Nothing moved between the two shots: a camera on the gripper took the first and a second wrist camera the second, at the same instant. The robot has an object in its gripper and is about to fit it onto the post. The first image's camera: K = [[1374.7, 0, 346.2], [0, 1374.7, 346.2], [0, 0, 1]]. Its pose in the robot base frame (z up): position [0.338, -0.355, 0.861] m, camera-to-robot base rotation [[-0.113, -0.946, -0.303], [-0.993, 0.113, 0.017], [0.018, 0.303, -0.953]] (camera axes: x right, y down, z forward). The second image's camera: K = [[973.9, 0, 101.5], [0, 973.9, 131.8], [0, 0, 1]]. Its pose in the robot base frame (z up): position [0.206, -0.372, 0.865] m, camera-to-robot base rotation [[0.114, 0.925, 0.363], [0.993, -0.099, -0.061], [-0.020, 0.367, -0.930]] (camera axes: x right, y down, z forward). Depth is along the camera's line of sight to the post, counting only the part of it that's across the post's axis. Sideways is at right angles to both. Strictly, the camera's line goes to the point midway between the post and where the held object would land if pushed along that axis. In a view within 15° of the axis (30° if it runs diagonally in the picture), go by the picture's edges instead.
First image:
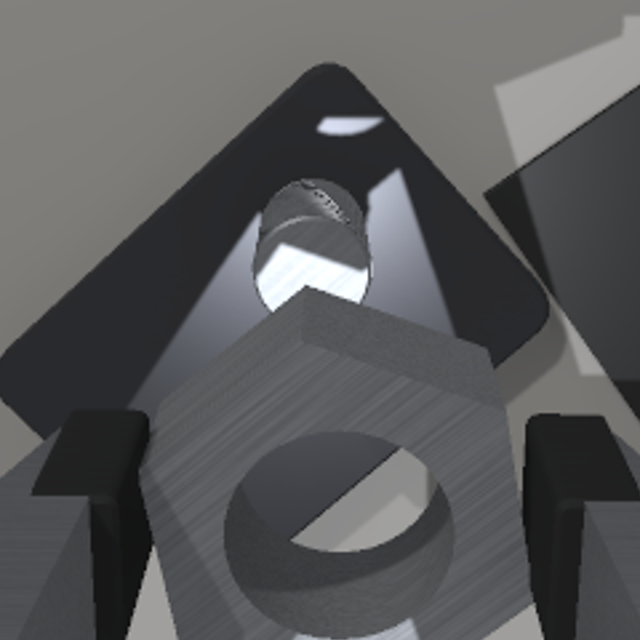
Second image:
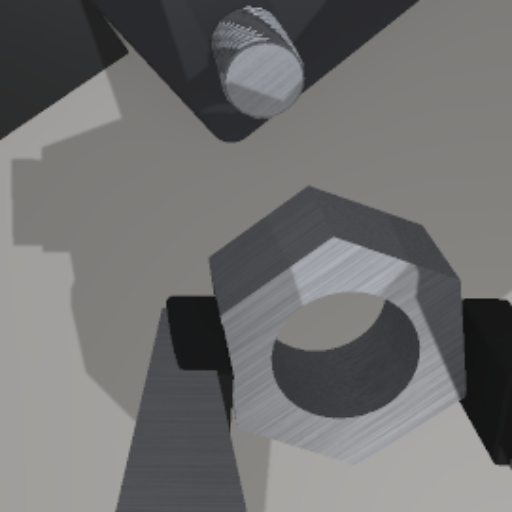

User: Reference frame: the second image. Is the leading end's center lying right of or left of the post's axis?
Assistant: left
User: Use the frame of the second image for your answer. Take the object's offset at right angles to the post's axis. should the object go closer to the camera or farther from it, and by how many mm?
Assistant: closer to the camera, 2.7 mm
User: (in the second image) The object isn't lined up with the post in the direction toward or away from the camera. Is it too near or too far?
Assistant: Too far
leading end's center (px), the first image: (339,460)
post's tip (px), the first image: (312,274)
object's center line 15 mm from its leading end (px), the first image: (339,528)
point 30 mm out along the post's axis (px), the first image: (310,328)
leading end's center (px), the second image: (320,294)
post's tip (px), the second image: (264,80)
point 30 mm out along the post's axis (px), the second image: (283,126)
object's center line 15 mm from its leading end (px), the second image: (342,348)
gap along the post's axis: 89.7 mm
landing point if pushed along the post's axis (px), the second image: (249,98)
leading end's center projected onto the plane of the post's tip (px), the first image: (332,247)
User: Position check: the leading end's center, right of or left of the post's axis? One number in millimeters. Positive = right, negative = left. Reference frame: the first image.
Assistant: +3.3
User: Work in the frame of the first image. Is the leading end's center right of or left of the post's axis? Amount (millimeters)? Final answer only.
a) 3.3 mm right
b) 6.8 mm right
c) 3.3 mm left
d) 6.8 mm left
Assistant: a
